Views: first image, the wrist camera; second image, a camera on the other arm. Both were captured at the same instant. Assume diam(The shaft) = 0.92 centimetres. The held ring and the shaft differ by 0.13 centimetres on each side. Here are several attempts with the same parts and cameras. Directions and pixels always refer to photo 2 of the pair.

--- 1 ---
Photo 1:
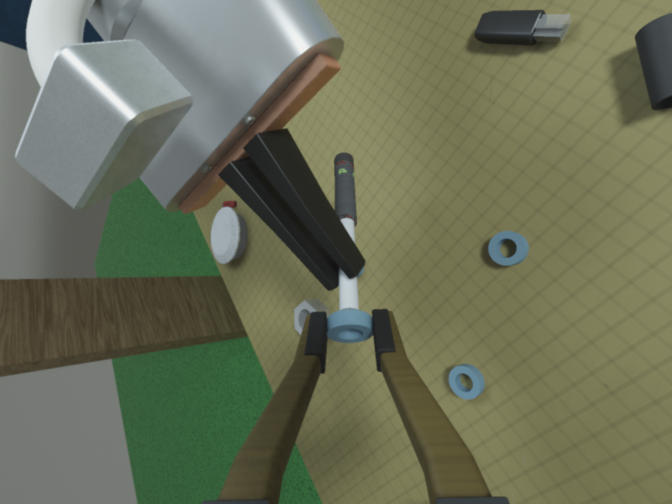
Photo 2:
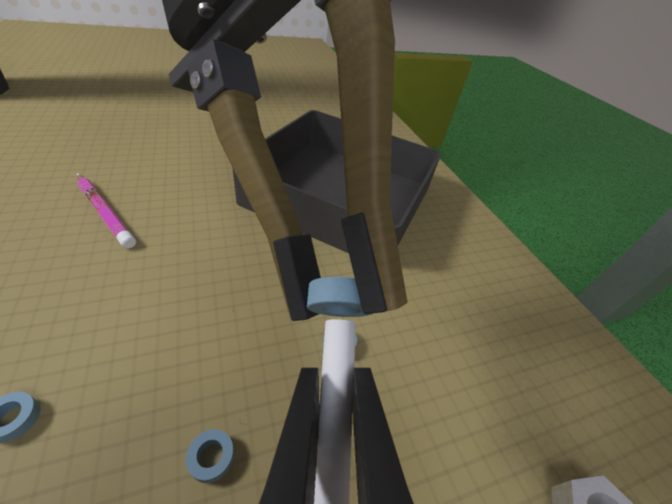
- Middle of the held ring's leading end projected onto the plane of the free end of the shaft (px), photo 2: [340, 322]
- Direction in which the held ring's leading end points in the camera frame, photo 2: [-0.06, 0.93, -0.38]
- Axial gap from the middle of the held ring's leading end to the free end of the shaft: 3.7 mm

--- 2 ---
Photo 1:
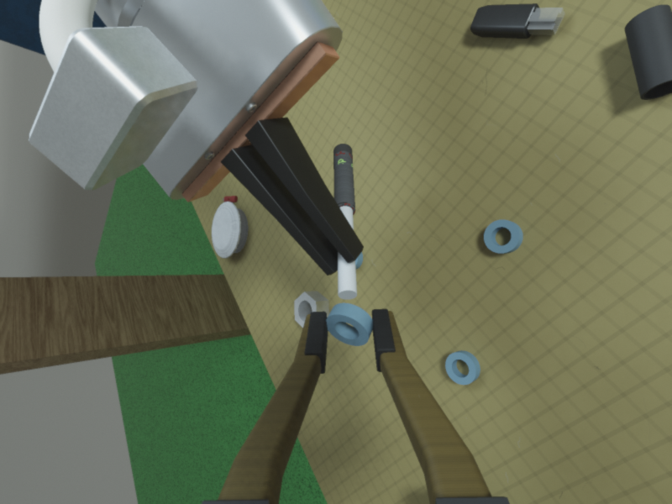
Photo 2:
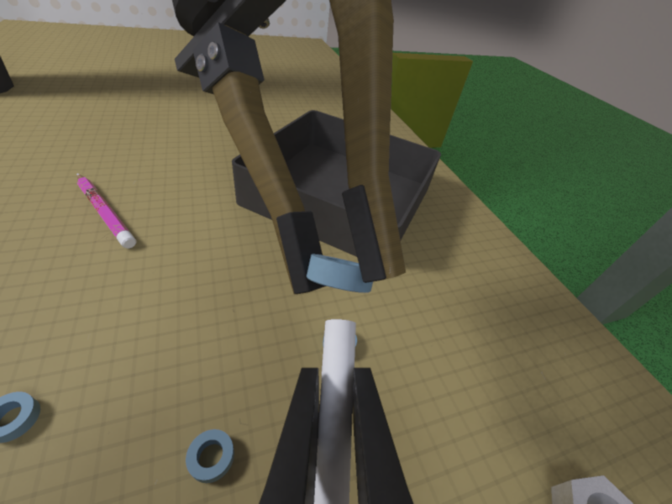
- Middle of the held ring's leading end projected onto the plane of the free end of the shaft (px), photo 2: [336, 323]
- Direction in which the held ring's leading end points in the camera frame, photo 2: [-0.22, 0.97, 0.05]
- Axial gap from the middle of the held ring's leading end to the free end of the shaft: 12.5 mm

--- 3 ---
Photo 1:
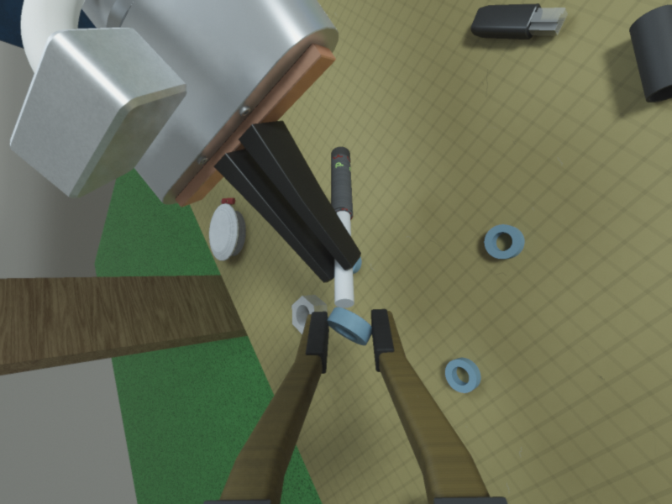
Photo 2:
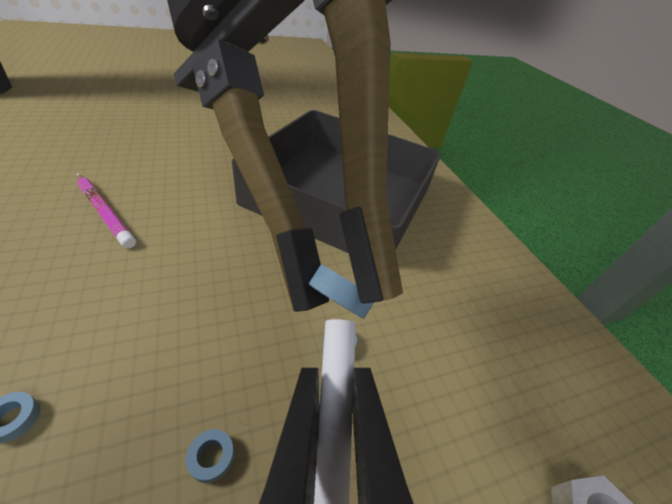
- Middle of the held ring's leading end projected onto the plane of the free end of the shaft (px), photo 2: [334, 324]
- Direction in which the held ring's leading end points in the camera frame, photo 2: [-0.54, 0.84, -0.09]
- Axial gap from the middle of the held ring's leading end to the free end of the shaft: 7.5 mm

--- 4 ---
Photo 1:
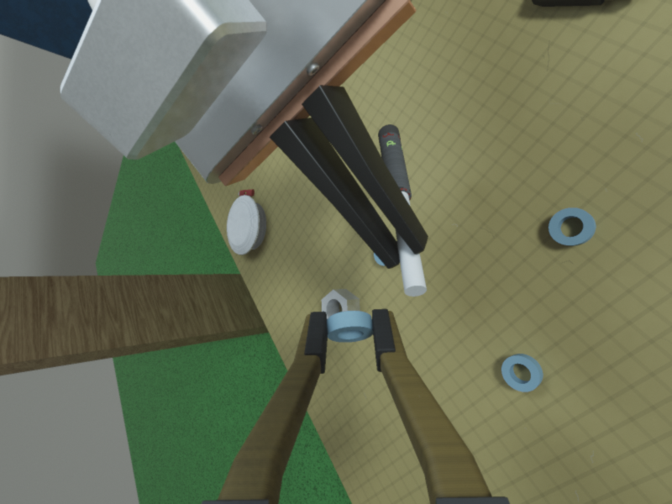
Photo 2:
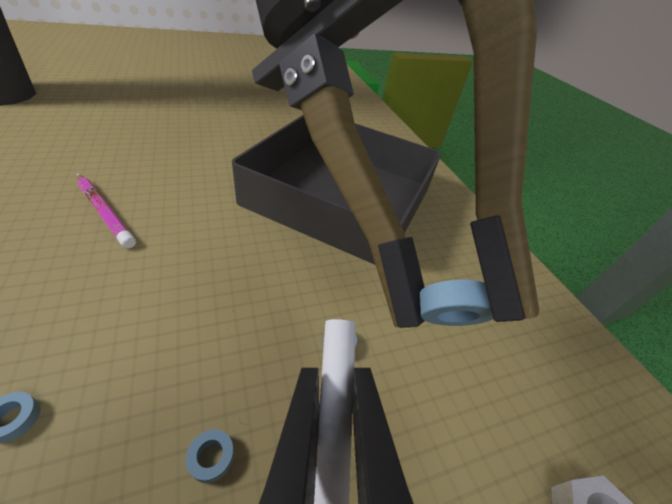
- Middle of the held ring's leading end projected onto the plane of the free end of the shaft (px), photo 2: [459, 327]
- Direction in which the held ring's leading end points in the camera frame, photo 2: [-0.06, 0.89, -0.45]
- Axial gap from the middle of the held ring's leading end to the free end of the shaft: 3.1 mm

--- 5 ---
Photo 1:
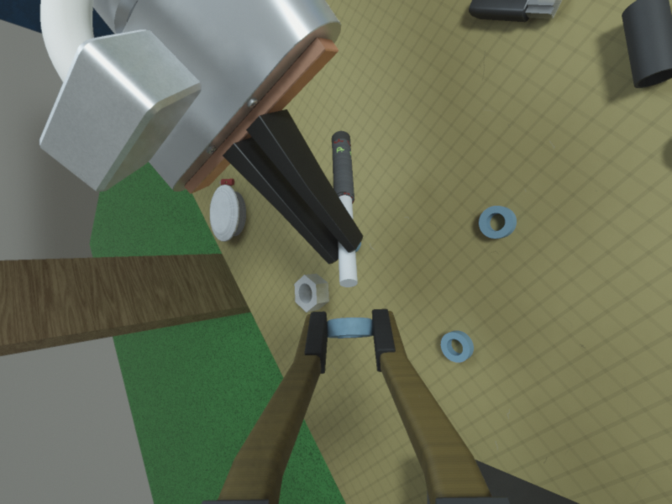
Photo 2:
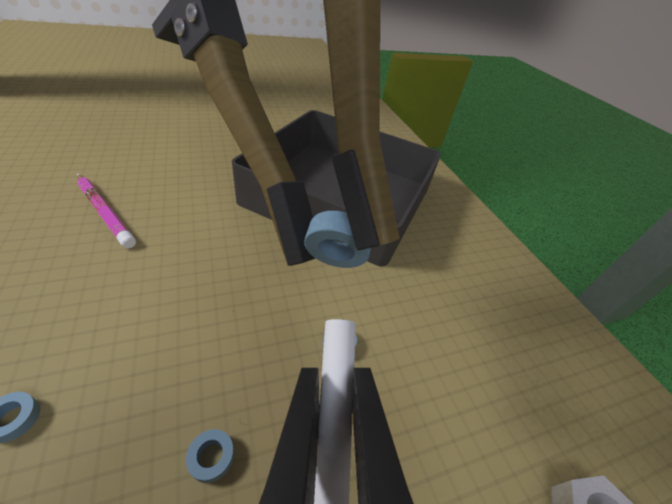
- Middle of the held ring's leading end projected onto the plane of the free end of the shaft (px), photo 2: [331, 319]
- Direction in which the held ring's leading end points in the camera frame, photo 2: [-0.23, 0.82, -0.53]
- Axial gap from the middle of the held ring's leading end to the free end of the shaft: 21.9 mm
